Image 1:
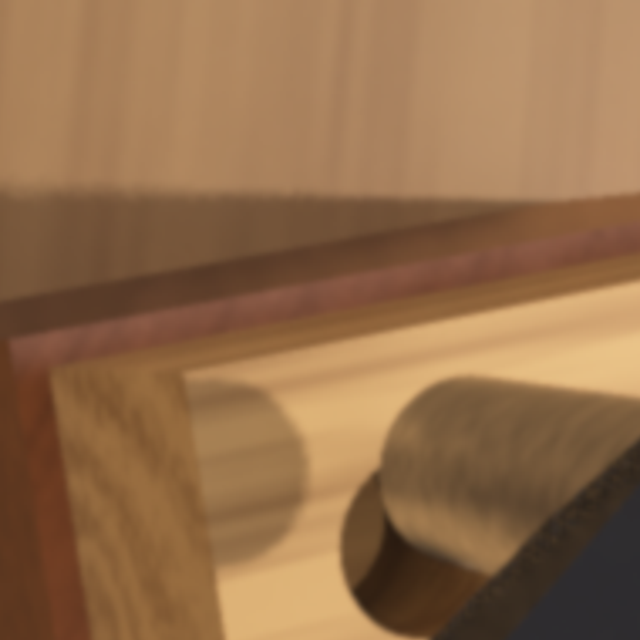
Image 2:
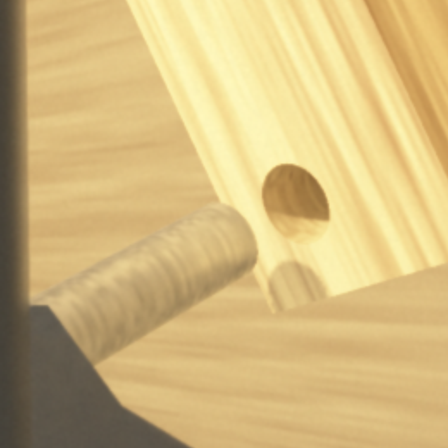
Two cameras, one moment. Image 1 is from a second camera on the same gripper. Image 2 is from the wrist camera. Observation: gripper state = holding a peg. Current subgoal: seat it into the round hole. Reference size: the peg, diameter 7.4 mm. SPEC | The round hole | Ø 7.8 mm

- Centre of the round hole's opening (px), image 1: [428, 544]
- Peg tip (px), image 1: [467, 468]
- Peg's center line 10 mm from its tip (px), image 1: [567, 489]
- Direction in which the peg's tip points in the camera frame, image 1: [-0.46, 0.07, 0.89]
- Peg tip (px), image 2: [225, 240]
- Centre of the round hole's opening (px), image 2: [295, 204]
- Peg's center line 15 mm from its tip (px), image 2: [109, 305]
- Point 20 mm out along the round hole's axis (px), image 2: [137, 283]
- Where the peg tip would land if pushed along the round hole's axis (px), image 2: [271, 217]
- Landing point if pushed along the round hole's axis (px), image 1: [408, 462]

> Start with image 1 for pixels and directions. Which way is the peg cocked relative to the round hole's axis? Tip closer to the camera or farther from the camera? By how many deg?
Farther, 1°

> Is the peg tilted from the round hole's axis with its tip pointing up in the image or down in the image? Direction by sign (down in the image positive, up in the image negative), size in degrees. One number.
-2

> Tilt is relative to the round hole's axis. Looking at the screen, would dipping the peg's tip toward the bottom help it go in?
Yes

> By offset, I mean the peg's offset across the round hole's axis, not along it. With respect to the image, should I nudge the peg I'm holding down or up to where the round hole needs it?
down

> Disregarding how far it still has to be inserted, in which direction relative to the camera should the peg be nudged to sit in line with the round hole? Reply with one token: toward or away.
away

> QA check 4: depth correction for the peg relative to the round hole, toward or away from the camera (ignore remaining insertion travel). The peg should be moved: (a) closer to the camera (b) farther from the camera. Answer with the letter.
b

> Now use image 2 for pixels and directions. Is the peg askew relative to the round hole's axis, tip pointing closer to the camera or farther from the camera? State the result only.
Farther

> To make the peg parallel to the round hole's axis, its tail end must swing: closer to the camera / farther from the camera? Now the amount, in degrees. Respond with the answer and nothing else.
Farther, 2°

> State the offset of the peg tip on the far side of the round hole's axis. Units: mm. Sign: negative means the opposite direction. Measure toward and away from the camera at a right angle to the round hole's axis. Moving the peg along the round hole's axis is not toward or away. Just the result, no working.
3.5

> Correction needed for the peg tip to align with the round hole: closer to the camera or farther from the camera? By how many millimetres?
Closer, 3.5 mm
